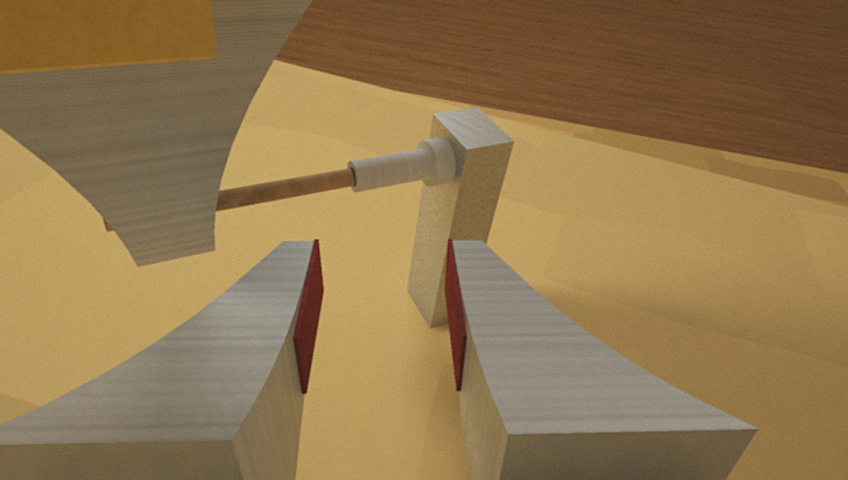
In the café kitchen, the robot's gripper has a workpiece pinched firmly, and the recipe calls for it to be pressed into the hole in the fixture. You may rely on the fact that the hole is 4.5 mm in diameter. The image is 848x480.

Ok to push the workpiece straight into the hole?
Yes. It's lined up and straight, so guide it straight in.
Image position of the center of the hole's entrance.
[352, 176]
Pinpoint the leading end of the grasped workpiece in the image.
[350, 177]
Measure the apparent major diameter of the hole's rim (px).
20 px
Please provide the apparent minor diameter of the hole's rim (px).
6 px
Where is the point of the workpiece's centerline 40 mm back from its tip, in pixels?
[158, 211]
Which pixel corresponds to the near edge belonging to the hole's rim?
[355, 176]
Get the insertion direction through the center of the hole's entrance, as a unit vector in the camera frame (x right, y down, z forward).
[0.89, -0.21, 0.40]
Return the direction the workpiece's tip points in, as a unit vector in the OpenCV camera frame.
[0.89, -0.21, 0.41]
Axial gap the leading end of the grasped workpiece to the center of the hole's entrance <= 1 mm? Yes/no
yes
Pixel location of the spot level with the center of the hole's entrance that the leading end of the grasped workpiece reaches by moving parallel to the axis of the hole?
[352, 177]
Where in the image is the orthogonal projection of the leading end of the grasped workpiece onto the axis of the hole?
[350, 177]
